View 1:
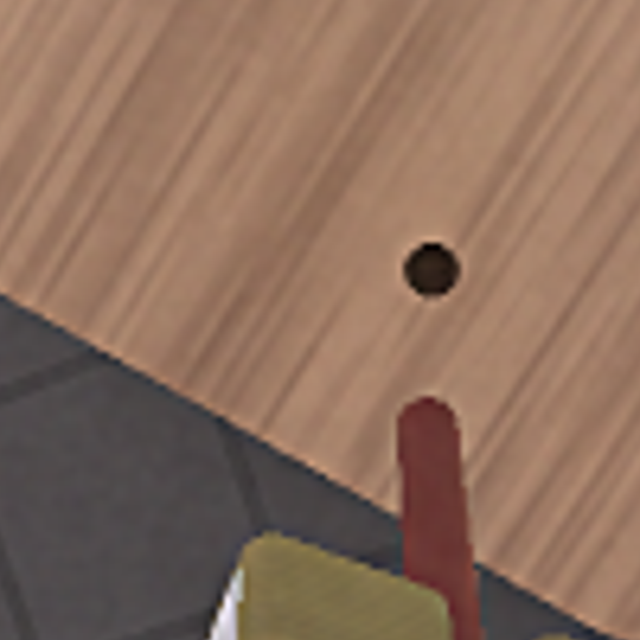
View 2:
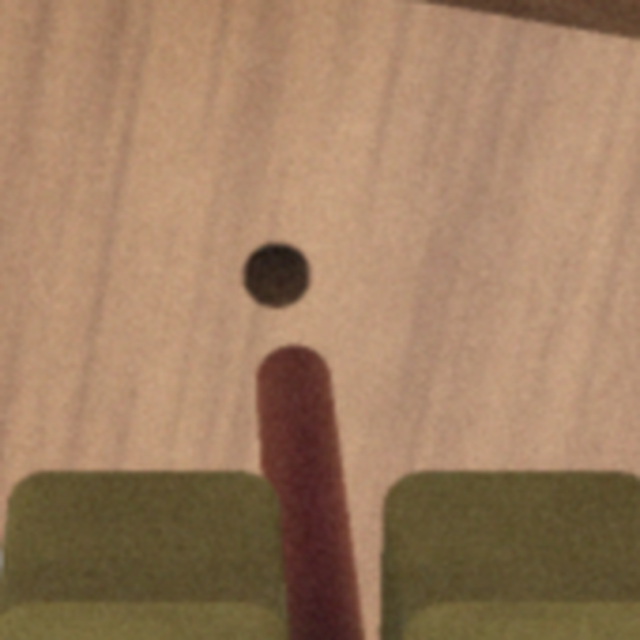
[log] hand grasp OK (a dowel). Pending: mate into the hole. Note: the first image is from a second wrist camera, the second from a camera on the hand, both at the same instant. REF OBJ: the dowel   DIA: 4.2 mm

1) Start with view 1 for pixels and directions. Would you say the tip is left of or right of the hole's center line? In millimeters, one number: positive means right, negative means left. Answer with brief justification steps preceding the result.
Tip at [427, 426], hole at [432, 270]
Gap along the axis ≈ 30.6 mm
Pushed straight in, it lands at [413, 311]
Its miss has a component of 18.5 px left
Scale that way ≈ 12.73 px/mm
Offset = 18.5 / 12.73 = 1.5 mm
So: -1.5

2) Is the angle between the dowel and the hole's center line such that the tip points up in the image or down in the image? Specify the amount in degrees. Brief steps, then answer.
Tip at [427, 426]
30 mm back along its center line: [440, 593]
If it were straight, that would be at [446, 580]
The difference has a component of 12.3 px down in the image
At about 16.17 px/mm, that's 12.3 / 16.17 = 0.8 mm
Its tail end leans asin(0.8 / 30) = 2° that way, so its tip points up in the image
So: 2 deg up

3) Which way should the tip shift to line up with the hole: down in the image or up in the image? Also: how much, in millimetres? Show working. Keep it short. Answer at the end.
Tip at [427, 426], hole at [432, 270]
Gap along the axis ≈ 30.6 mm
Pushed straight in, it lands at [413, 311]
Its miss has a component of 41.5 px down in the image
Scale that way ≈ 12.27 px/mm
Offset = 41.5 / 12.27 = 3.4 mm
So: 3.4 mm up
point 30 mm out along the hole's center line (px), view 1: [449, 376]
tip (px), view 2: [293, 381]
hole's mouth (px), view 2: [276, 275]
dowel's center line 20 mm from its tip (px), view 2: [305, 505]
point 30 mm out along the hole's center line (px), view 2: [289, 440]
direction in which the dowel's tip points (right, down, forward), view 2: [0.00, -0.39, 0.92]
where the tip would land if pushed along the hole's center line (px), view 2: [279, 220]
